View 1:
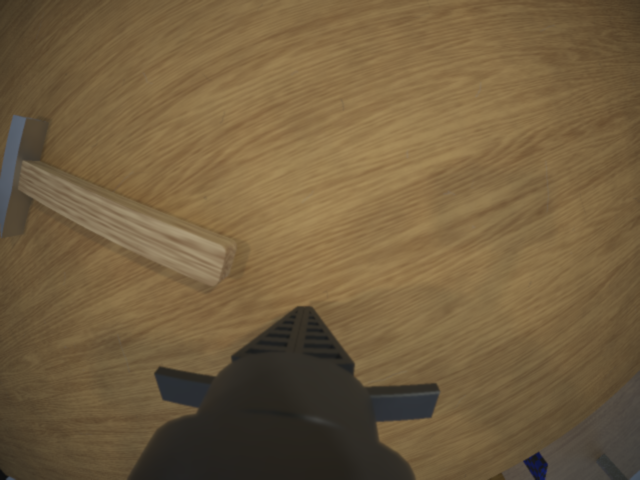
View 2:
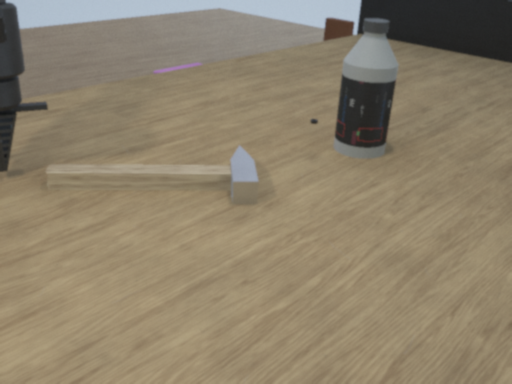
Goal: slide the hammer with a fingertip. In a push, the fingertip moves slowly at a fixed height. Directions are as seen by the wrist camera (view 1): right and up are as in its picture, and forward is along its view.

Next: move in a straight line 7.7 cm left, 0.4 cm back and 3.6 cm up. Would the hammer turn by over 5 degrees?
No.

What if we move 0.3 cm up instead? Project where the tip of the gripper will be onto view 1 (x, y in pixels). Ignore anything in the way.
[304, 313]

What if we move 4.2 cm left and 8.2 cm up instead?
[231, 170]
